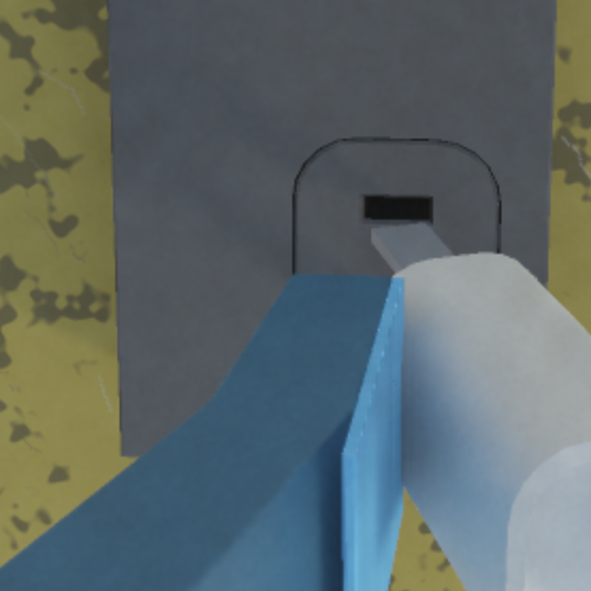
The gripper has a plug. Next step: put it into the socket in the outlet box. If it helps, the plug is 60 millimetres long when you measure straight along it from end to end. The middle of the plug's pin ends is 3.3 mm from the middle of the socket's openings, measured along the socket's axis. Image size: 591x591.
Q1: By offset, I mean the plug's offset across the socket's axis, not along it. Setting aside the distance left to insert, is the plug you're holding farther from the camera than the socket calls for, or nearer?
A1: Farther
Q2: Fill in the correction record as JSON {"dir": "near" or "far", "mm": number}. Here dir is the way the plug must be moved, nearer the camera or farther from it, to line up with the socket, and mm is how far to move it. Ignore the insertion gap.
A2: {"dir": "near", "mm": 1.2}
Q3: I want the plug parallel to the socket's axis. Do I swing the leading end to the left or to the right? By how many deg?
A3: right, 22°
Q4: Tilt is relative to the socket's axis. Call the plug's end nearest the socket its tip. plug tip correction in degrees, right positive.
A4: 22
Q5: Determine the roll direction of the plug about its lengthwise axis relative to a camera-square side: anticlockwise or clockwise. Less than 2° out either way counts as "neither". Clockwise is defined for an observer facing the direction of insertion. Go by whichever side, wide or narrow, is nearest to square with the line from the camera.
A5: clockwise
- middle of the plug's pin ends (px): [396, 283]
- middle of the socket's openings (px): [396, 262]
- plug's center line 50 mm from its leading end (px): [568, 506]
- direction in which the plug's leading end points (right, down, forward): [-0.37, -0.26, 0.89]
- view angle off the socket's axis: 21°
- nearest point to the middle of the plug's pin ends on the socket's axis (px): [393, 272]
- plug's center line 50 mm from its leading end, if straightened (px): [346, 501]
